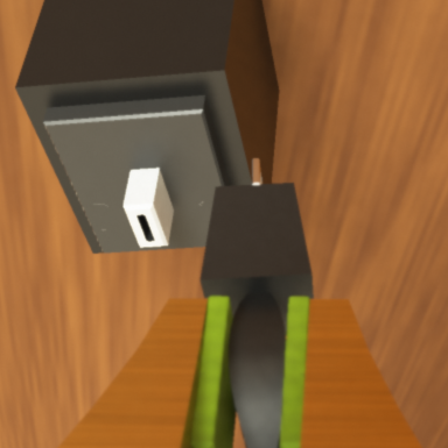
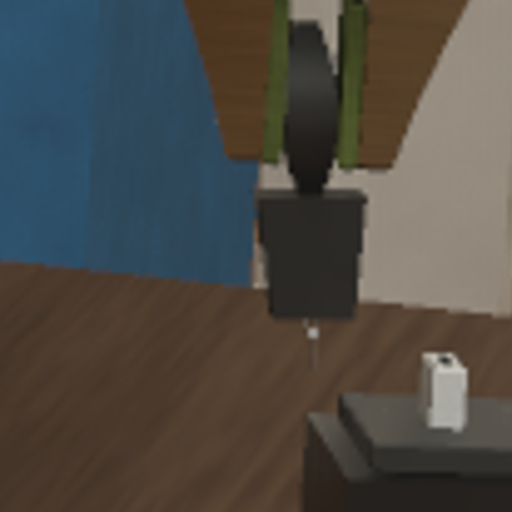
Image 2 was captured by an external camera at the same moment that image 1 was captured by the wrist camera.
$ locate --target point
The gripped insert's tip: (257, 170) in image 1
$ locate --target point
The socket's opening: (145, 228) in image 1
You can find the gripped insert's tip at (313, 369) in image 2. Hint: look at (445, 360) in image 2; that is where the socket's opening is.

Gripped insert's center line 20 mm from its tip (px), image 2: (309, 182)
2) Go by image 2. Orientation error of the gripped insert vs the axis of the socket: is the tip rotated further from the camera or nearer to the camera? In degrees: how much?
7.0° nearer
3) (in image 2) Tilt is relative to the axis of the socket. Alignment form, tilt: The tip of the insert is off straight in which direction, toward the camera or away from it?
The tip is off straight by 7.0° toward the camera.
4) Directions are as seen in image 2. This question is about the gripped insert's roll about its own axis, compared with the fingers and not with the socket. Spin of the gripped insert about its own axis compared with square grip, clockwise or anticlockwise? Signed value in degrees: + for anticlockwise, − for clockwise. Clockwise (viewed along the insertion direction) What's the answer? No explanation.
-0.3
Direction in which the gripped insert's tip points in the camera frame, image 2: [-0.01, 0.98, 0.18]
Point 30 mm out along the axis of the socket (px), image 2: (464, 90)
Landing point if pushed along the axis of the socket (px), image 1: (257, 168)
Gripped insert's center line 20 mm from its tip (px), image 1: (261, 317)
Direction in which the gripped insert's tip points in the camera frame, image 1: [-0.06, -0.89, 0.44]
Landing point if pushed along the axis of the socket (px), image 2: (312, 373)
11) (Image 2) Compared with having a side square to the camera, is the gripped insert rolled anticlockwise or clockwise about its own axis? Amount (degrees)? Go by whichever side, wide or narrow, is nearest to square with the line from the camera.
Unclear from this view: somewhere between 44.0° clockwise and 11.0° anticlockwise. I'd look again from closer, or from another side.
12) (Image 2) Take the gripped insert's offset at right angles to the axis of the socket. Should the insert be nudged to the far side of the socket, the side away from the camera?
Yes
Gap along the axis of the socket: 0.4 mm
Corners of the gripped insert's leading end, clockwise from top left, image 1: (251, 157), (259, 157), (262, 183), (255, 183)
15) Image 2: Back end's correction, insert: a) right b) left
a
